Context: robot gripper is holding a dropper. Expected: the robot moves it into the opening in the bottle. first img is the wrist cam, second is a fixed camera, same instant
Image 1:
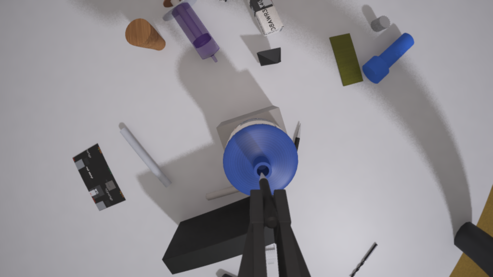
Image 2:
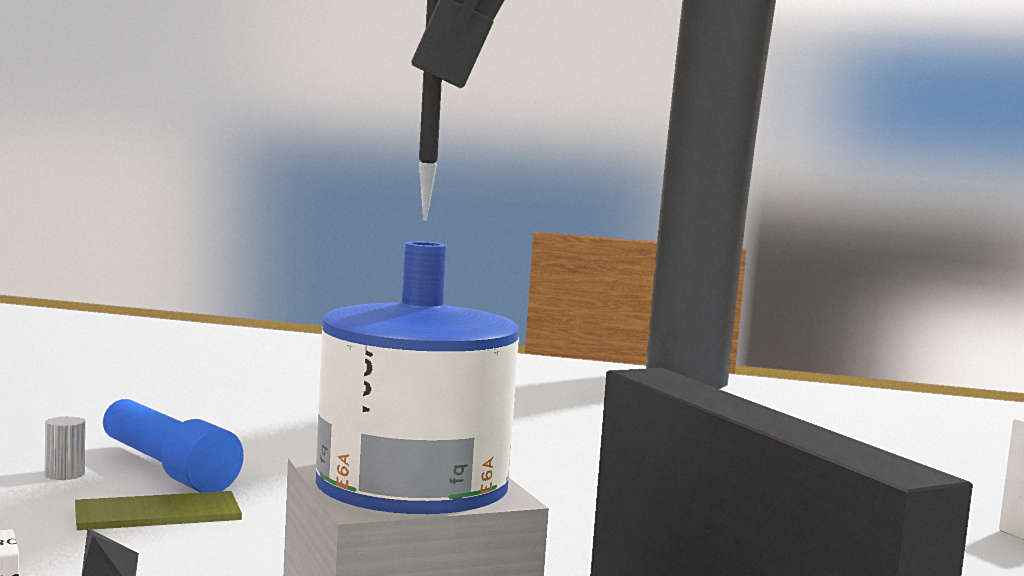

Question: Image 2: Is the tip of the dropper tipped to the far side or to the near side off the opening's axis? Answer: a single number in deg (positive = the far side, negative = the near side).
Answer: 0
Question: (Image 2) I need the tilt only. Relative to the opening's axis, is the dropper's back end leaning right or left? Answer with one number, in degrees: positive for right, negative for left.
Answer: 0
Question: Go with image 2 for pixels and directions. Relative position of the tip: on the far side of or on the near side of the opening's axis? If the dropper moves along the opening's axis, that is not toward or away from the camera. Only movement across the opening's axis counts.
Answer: near side
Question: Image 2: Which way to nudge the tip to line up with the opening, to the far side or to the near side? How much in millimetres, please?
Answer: far side, 1.3 mm
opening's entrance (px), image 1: (262, 171)
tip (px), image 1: (261, 173)
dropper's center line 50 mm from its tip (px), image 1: (268, 205)
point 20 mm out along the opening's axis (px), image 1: (265, 180)
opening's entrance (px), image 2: (425, 243)
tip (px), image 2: (425, 220)
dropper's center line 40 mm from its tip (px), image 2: (432, 83)
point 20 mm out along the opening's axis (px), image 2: (429, 176)
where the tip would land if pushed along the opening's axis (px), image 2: (423, 244)
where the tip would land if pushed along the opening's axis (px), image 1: (261, 170)
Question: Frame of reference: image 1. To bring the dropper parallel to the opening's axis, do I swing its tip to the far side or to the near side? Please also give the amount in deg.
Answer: 0°
